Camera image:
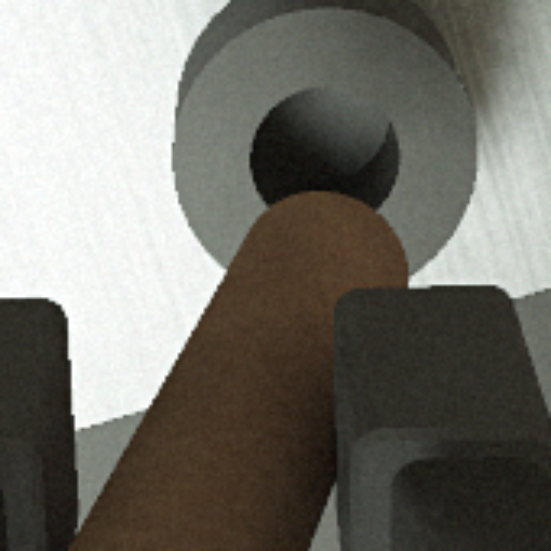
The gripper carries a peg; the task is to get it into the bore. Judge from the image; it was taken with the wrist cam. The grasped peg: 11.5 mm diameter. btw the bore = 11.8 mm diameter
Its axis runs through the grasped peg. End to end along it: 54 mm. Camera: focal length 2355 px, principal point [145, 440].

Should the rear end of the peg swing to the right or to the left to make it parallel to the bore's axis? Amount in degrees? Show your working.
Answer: Tip at [326, 267]
30 mm back along its center line: [230, 470]
If it were straight, that would be at [346, 442]
The difference has a component of 119.3 px to the left
At about 17.85 px/mm, that's 119.3 / 17.85 = 6.7 mm
Its rear end leans asin(6.7 / 30) = 13° that way, so its tip points to the right
So: right, 13°

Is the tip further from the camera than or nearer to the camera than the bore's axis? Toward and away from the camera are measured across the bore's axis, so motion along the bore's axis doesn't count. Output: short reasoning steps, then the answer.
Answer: Tip at [326, 267], bore at [324, 159]
Gap along the axis ≈ 28.4 mm
Pushed straight in, it lands at [313, 149]
Its miss has a component of 12.3 px nearer to the camera
Scale that way ≈ 12.28 px/mm
Offset = 12.3 / 12.28 = 1.0 mm
So: nearer

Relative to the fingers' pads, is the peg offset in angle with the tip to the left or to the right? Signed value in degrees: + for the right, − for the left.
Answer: 13

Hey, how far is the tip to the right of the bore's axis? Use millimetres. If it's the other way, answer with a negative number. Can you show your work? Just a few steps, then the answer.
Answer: Tip at [326, 267], bore at [324, 159]
Gap along the axis ≈ 28.4 mm
Pushed straight in, it lands at [313, 149]
Its miss has a component of 10.3 px to the left
Scale that way ≈ 12.77 px/mm
Offset = 10.3 / 12.77 = 0.8 mm
So: -0.8

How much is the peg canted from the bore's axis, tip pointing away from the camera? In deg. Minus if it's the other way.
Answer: -2

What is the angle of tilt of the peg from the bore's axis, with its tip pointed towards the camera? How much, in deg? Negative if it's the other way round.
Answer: 2

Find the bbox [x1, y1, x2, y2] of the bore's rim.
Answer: [250, 86, 399, 231]

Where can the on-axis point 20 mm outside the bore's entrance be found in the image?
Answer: [335, 240]

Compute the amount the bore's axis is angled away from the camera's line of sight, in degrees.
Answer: 17°

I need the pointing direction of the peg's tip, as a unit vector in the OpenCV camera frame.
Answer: [0.25, -0.45, 0.86]

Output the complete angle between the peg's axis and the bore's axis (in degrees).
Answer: 13°
